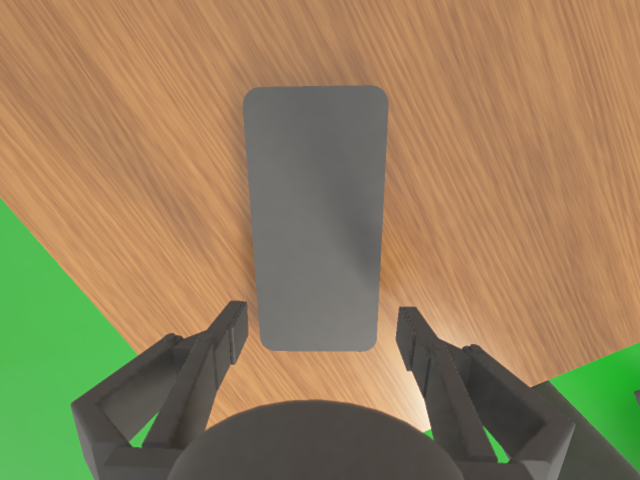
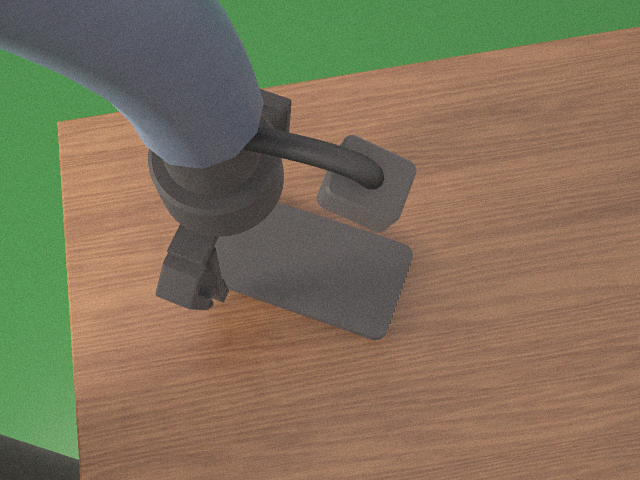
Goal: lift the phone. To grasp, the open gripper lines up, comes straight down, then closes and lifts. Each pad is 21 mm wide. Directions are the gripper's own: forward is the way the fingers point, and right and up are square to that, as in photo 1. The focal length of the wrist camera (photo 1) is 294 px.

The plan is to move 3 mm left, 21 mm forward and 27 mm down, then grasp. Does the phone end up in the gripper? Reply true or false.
true
